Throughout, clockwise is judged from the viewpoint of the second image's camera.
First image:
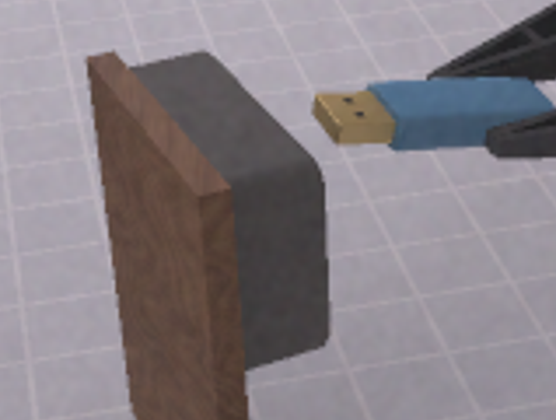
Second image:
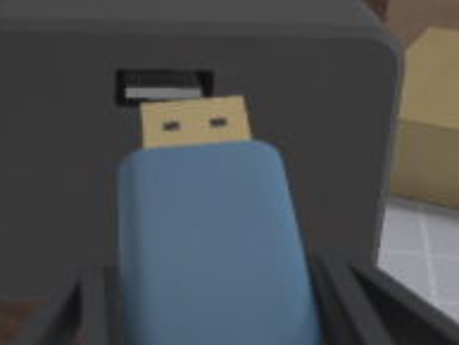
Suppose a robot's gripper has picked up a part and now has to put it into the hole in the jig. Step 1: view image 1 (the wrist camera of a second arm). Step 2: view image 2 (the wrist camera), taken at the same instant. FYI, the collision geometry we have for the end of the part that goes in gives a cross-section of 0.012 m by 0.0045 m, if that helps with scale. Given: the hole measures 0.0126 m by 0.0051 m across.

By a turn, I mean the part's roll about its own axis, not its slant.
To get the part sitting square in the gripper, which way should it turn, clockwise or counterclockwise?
Clockwise
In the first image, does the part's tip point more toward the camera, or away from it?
Toward
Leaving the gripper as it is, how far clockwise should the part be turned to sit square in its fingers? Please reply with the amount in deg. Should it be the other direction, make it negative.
2
